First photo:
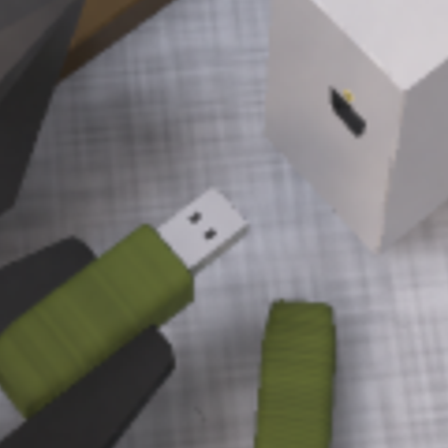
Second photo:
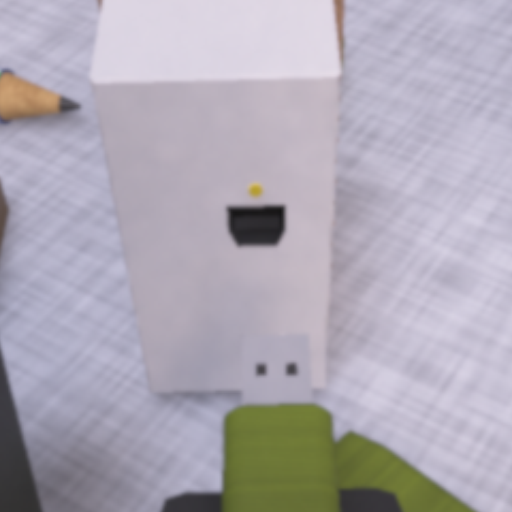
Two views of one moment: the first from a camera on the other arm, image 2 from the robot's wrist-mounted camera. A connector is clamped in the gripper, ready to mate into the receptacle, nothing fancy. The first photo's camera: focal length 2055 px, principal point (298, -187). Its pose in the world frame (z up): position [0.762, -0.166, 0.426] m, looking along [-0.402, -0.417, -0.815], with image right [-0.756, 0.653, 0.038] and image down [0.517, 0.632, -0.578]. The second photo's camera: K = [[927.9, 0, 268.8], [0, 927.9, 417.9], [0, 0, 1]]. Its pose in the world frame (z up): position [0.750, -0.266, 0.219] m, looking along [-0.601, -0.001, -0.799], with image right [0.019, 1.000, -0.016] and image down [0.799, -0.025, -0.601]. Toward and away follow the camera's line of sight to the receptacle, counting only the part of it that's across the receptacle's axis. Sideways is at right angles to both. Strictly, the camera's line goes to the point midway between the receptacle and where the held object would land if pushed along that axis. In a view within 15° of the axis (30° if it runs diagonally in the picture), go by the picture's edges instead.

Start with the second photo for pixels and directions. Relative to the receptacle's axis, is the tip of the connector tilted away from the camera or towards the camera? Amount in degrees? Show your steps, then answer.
Tip at (275, 353)
20 mm back along its center line: (279, 490)
If it were straight, that would be at (279, 490)
The difference has a component of 0.0 px away from the camera
At about 4.9 px/mm, that's 0.0 / 4.9 = 0.0 mm
Its rear end leans asin(0.0 / 20) = 0° that way
=> 0°
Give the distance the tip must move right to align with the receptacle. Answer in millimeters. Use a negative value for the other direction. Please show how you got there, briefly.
Tip at (275, 353), receptacle at (256, 226)
Gap along the axis ≈ 25.8 mm
Pushed straight in, it lands at (271, 213)
Its miss has a component of 14.7 px right
Scale that way ≈ 7.11 px/mm
Offset = 14.7 / 7.11 = 2.1 mm
=> -2.1
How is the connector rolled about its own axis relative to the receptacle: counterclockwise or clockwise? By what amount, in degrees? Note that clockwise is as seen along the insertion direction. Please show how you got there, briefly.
Across its tip, its midline runs from (243, 353) to (308, 352)
Matched to the receptacle, that would run from (243, 353) to (308, 352)
So it's rolled about 0°
=> 0°
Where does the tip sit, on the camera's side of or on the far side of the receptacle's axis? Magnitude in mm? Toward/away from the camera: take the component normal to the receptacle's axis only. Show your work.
The second photo: tip at (275, 353), receptacle at (256, 226)
The first photo: tip at (231, 213), receptacle at (347, 114)
Let g be the gap along the axis, d the offset away from the second photo's camera, and s the offset to the right in the second photo
s ≈ 2.1 mm
In the second photo it looks 15.3 mm out along the axis: 0.66 g + 0.75 d - 0.01 s = 15.3
In the first photo it looks 23.3 mm out along the axis: 0.94 g + 0.32 d - 0.11 s = 23.3
Solving: g = 25.8 mm, d = -2.3 mm
=> Camera's side, 2.3 mm
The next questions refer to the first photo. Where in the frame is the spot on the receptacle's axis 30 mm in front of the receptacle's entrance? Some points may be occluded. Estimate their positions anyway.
(201, 226)
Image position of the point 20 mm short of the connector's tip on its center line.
(129, 292)
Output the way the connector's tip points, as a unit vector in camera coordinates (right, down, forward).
[0.76, -0.52, 0.40]
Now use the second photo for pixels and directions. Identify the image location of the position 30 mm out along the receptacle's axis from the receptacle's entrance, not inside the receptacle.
(259, 391)
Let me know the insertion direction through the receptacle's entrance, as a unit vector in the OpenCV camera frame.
[-0.02, -0.80, 0.60]
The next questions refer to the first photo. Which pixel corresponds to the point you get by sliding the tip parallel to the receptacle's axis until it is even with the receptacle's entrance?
(356, 117)
